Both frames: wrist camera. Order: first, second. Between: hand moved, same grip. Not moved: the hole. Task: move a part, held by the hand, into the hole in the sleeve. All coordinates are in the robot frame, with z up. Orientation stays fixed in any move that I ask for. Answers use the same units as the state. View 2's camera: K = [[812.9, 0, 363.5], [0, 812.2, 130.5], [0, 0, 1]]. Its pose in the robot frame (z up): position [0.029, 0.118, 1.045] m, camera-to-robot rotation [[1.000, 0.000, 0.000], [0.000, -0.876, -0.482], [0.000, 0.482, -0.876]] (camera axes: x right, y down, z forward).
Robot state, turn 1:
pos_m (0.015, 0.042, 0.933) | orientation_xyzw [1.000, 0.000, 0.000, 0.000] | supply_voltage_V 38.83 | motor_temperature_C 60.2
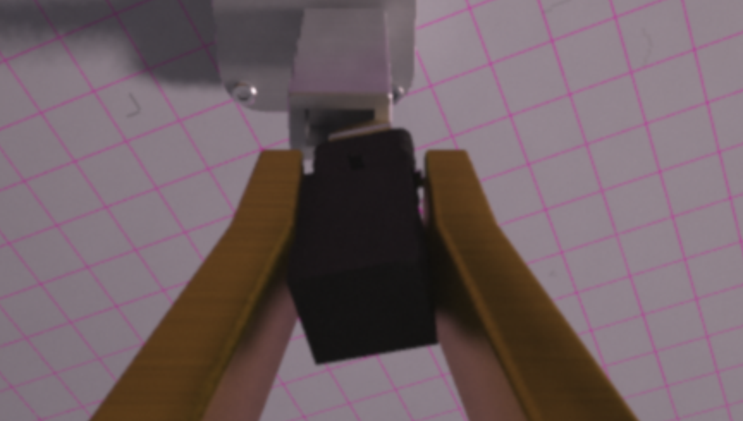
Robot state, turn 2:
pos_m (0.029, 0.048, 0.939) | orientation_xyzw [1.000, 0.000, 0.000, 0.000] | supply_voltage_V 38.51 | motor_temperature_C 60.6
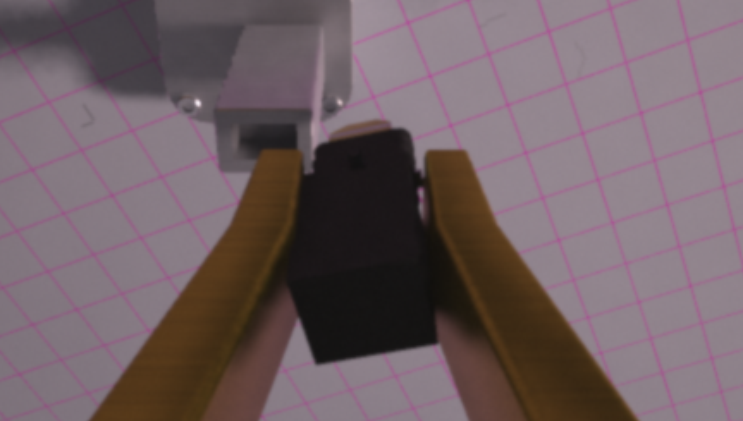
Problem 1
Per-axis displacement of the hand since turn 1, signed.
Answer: (0.014, 0.006, 0.006)
